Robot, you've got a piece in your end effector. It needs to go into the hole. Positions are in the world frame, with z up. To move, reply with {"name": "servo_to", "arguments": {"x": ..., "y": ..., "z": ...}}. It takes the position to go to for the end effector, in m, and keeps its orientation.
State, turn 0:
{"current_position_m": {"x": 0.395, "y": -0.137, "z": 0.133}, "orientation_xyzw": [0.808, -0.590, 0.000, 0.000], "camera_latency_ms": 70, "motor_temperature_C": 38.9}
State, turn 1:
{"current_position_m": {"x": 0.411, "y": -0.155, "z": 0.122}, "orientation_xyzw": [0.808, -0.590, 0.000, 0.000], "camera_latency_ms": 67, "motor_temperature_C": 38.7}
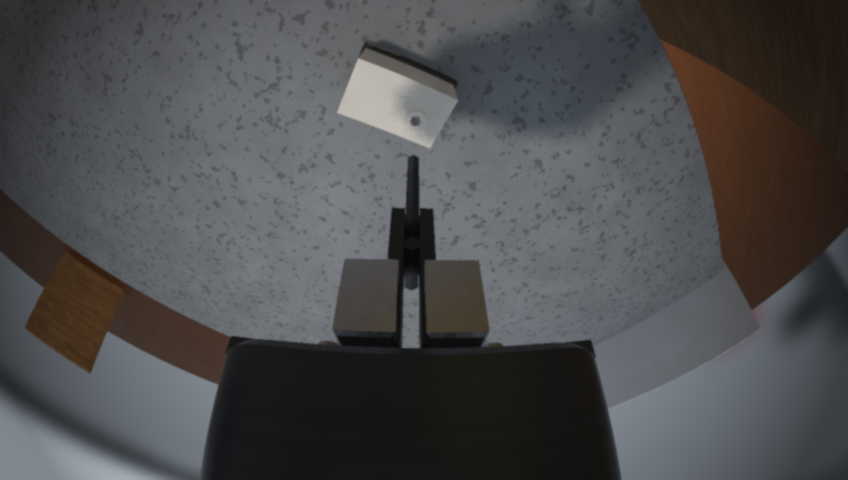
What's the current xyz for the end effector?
{"x": 0.411, "y": -0.155, "z": 0.122}
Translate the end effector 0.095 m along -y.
{"name": "servo_to", "arguments": {"x": 0.411, "y": -0.250, "z": 0.122}}
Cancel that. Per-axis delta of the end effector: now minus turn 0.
{"x": 0.016, "y": -0.018, "z": -0.011}
